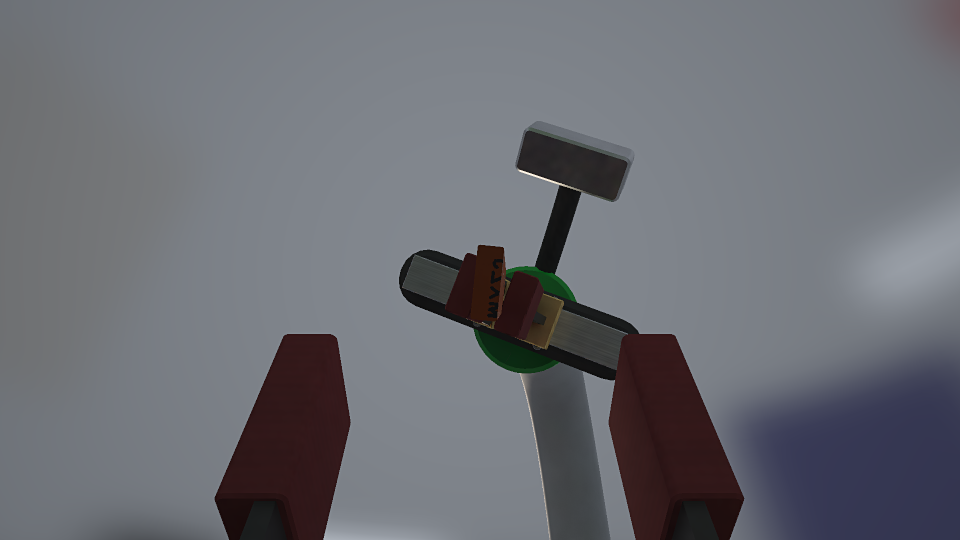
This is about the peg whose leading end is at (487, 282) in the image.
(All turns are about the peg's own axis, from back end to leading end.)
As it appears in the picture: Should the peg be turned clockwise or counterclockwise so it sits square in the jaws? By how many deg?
Clockwise, 15°

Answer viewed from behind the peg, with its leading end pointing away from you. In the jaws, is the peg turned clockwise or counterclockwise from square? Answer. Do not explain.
Clockwise

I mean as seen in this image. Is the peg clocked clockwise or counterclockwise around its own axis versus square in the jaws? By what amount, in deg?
Counterclockwise, 15°

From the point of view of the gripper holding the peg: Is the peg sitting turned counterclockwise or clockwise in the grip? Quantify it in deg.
Clockwise, 15°
